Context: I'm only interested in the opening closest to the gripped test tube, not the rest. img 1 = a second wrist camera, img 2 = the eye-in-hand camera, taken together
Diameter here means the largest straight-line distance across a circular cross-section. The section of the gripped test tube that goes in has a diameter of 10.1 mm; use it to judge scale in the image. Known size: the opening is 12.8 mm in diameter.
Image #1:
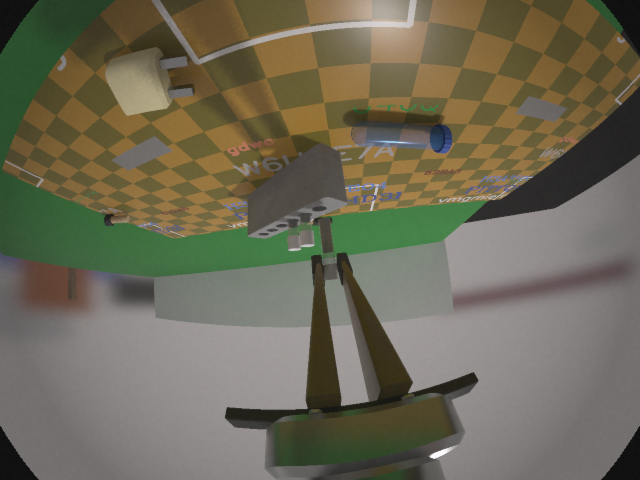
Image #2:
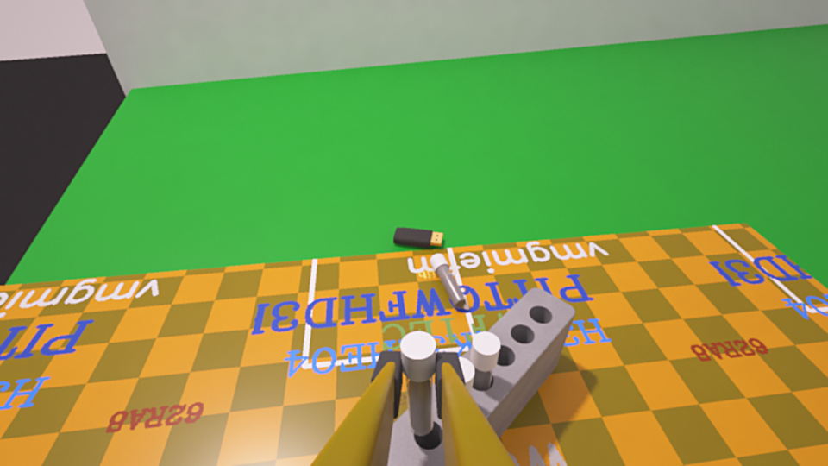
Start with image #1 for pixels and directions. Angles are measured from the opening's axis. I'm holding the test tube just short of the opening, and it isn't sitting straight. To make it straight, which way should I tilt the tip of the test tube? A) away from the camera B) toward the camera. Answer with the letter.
A

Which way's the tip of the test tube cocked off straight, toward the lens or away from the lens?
Toward

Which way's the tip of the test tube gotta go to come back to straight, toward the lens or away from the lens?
Away

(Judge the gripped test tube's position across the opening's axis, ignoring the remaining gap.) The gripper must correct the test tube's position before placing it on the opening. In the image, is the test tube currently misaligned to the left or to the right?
To the right
